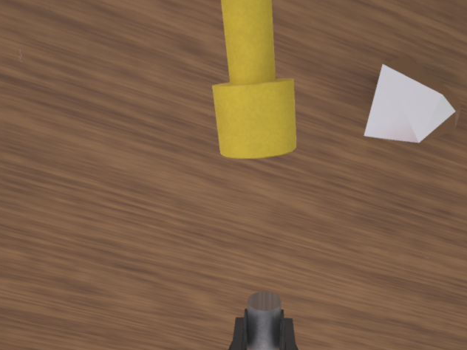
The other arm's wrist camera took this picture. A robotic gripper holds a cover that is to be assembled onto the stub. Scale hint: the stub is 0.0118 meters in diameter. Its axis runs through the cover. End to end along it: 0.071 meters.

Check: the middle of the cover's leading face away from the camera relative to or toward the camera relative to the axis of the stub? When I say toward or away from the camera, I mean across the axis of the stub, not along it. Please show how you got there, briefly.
Leading end at (258, 150), stub at (264, 300)
Gap along the axis ≈ 53.3 mm
Pushed straight on, it lands at (256, 313)
Its miss has a component of 12.4 px toward the camera
Scale that way ≈ 1.69 px/mm
Offset = 12.4 / 1.69 = 7.3 mm
=> toward

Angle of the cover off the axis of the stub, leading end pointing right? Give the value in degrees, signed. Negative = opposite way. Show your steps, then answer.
Leading end at (258, 150)
30 mm back along its center line: (248, 21)
If it were straight, that would be at (260, 21)
The difference has a component of 12.4 px left
At about 4.25 px/mm, that's 12.4 / 4.25 = 2.9 mm
Its back end leans asin(2.9 / 30) = 6° that way, so its leading end points right
=> +6

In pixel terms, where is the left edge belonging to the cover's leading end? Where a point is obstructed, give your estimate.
(220, 153)

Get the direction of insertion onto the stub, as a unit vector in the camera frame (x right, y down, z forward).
[-0.02, 0.88, 0.48]

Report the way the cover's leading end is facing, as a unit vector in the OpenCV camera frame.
[0.08, 0.89, 0.45]

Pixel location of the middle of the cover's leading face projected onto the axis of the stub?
(268, 144)

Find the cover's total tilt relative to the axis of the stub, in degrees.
6
